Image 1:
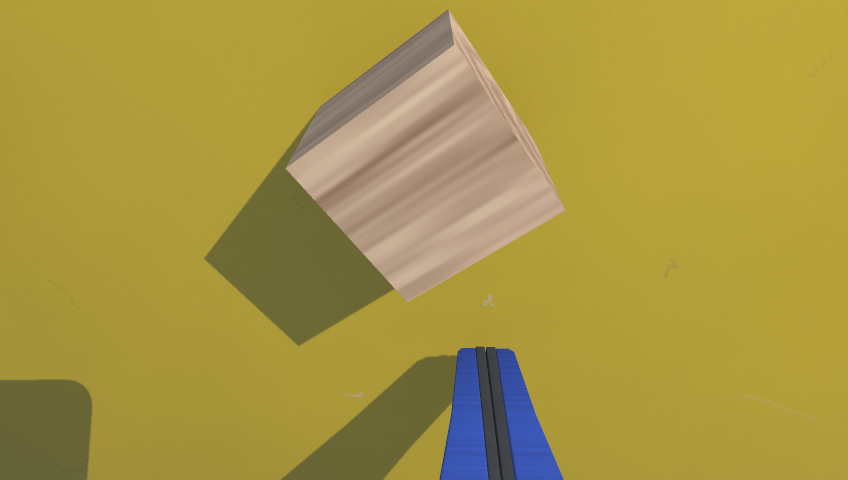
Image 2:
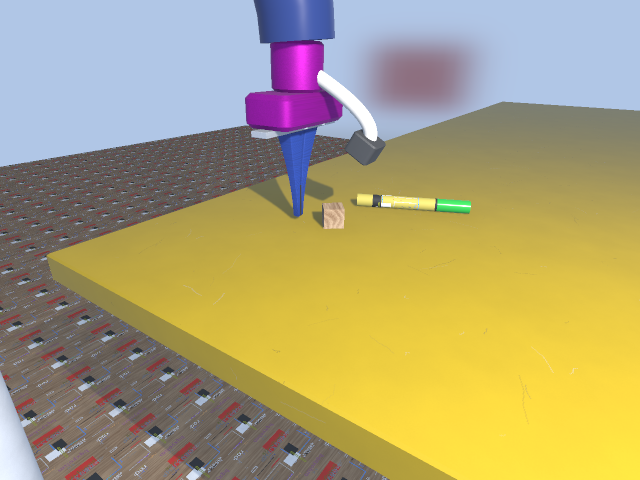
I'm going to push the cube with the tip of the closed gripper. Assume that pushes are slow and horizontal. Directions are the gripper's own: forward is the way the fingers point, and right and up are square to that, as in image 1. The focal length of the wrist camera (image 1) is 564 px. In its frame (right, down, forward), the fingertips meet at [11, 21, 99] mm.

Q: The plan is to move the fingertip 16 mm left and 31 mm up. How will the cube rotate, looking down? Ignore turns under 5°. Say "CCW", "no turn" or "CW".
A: CW
